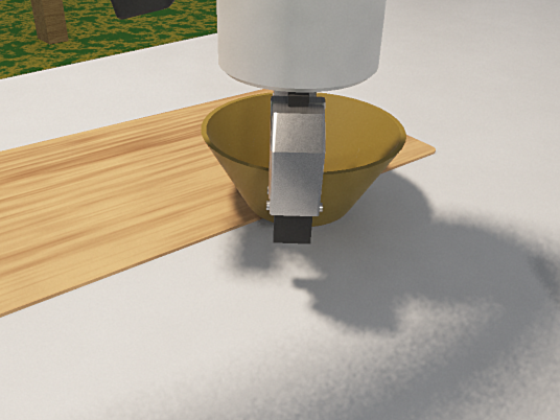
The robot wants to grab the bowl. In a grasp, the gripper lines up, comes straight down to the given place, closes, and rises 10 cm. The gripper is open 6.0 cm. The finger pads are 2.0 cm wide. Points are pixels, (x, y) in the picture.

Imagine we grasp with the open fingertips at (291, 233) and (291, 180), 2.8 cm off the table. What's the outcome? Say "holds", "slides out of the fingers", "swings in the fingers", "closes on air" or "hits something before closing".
swings in the fingers
